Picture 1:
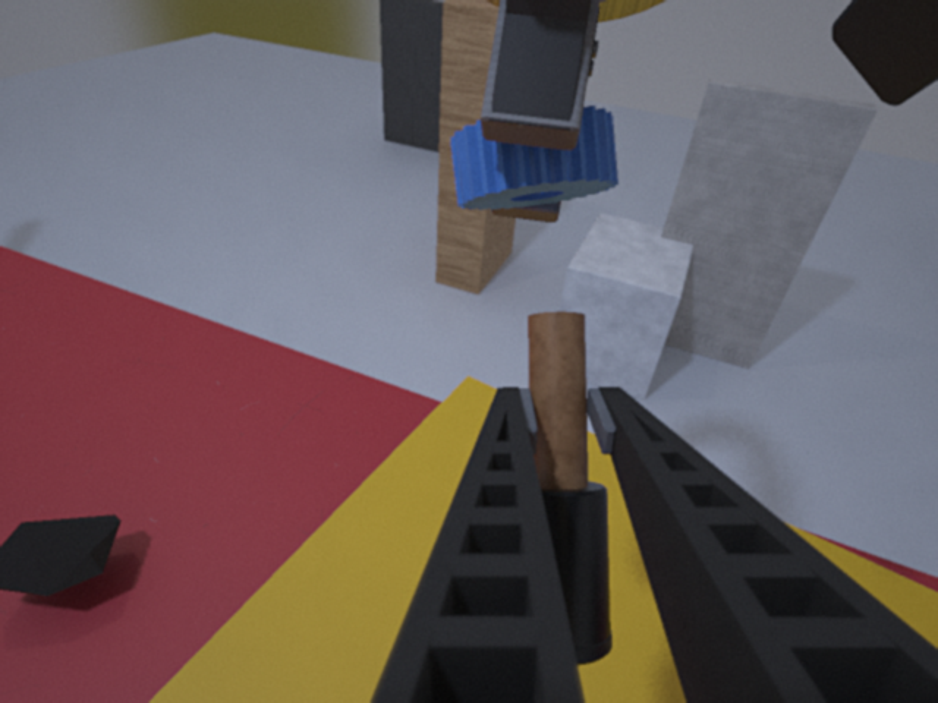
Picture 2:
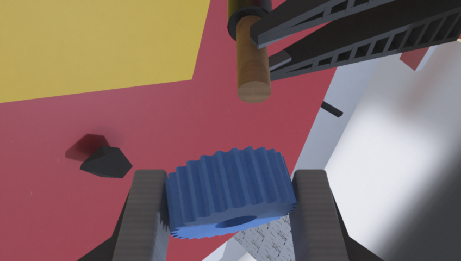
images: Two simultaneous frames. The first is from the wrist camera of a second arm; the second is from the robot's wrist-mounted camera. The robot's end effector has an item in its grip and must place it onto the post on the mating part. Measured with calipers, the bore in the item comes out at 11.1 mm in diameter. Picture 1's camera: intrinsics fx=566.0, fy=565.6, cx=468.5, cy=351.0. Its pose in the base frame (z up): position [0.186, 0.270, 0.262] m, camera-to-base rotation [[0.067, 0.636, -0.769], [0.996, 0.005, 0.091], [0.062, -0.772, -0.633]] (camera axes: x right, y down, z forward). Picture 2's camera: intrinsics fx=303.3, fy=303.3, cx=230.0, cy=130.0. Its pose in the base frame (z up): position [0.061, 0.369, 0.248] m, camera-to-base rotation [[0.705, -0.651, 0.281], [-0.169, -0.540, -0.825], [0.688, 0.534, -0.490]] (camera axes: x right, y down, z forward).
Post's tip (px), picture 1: (556, 315)
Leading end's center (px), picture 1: (536, 196)
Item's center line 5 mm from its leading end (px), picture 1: (534, 171)
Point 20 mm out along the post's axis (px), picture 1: (554, 212)
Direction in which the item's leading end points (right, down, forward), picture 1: [0.12, 0.99, 0.12]
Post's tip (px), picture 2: (254, 92)
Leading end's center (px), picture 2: (225, 173)
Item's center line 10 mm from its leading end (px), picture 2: (233, 209)
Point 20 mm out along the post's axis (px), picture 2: (257, 147)
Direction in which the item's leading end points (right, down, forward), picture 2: [-0.21, -0.87, 0.45]
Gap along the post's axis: 26.5 mm
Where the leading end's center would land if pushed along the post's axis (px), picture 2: (226, 98)
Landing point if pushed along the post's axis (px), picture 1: (538, 322)
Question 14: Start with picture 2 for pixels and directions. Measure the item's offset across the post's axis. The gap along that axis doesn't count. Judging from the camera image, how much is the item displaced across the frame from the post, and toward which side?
9.0 mm toward the left
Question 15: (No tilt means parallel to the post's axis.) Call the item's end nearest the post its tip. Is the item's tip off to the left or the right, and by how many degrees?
The left, 12.2°
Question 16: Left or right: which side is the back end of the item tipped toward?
Right
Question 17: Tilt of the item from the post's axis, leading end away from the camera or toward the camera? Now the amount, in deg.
Toward, 6.2°
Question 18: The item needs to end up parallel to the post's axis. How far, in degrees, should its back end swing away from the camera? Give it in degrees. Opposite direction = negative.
-6.2
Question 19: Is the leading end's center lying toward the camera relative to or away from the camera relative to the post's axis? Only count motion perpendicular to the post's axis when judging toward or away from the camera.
Away
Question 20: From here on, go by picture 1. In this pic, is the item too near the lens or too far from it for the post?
Too far
